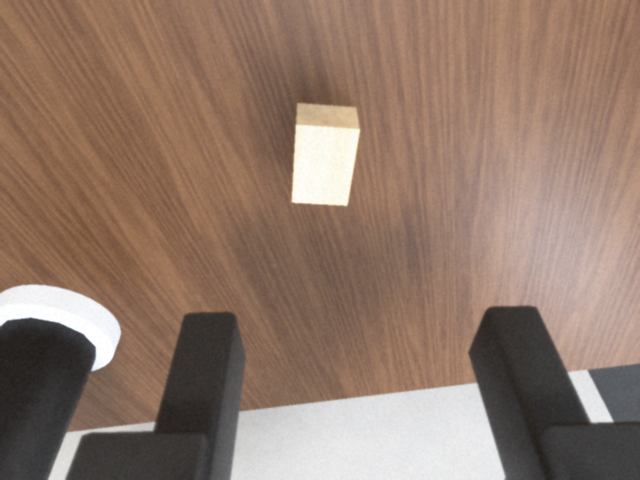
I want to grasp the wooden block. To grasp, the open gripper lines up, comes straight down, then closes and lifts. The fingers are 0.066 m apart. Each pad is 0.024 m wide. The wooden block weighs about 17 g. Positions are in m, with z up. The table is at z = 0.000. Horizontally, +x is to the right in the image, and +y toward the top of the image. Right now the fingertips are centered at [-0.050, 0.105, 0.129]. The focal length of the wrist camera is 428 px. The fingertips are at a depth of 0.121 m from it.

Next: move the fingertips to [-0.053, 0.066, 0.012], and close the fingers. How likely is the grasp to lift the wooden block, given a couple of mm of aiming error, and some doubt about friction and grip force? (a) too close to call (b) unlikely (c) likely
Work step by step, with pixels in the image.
Open fingertips: [271, 193] and [393, 191]
Their height above the table: 0.012 m
Way in: clear.
The fingers overlap it by 0.009 m from their tips.
Width at the pads: 0.028 m
Once gripped, the pads press on it head-on.
Weight: about 17 g
Center of mass: [323, 156], 0.018 m horizontally from the middle of where it's gripped
The pads can hold that.
Answer: c

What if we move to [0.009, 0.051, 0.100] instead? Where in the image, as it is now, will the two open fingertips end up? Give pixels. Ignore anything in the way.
[407, 347] and [564, 344]

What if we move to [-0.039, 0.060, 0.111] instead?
[290, 361] and [461, 357]

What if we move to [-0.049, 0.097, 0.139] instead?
[243, 380] and [480, 376]

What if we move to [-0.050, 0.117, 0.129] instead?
[236, 309] and [485, 304]

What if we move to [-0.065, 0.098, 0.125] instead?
[195, 339] and [415, 334]

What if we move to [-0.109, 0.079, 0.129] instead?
[71, 383] and [274, 379]
